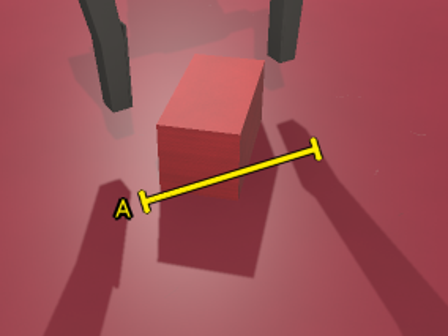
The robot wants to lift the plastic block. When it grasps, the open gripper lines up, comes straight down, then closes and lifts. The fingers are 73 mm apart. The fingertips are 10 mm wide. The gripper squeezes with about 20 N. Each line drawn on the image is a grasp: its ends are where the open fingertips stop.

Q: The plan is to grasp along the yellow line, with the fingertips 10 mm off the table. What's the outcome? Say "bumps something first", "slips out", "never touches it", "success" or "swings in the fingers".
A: slips out
